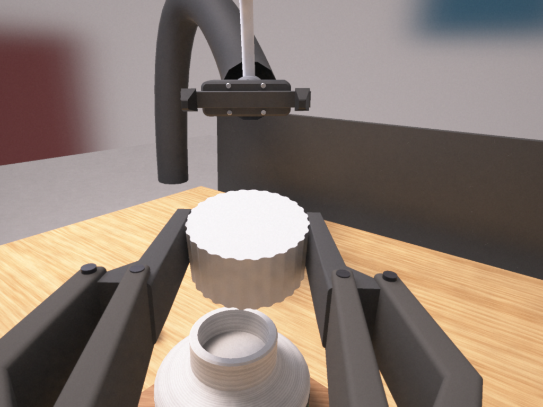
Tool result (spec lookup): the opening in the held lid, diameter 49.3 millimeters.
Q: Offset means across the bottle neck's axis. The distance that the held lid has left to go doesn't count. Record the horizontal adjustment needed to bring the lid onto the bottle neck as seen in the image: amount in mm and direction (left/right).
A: 7.1 mm left
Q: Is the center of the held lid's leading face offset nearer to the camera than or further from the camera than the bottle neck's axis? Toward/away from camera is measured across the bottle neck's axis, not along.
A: nearer
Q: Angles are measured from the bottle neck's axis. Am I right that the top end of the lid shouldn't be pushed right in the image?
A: No
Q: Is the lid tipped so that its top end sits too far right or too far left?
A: left
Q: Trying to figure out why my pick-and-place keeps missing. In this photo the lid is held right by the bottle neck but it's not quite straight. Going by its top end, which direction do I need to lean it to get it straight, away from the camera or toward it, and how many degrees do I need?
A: Away from the camera, 12°
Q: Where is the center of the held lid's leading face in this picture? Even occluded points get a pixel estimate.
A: (248, 266)
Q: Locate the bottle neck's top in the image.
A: (234, 331)
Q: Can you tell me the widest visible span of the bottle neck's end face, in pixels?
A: 85 px
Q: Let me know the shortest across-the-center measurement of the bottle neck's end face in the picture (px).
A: 57 px
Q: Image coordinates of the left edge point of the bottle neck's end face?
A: (191, 332)
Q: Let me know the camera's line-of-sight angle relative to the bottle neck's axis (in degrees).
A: 51°
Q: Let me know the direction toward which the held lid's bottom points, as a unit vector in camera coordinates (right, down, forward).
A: [-0.02, 0.85, 0.52]
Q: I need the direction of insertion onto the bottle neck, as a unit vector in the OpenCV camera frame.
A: [-0.04, 0.94, 0.34]
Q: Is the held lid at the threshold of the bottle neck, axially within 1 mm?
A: no
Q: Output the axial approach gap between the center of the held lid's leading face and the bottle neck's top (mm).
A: 42.8 mm
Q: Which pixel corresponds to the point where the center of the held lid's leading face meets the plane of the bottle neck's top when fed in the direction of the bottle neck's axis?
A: (247, 337)
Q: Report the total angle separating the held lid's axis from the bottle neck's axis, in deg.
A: 12°
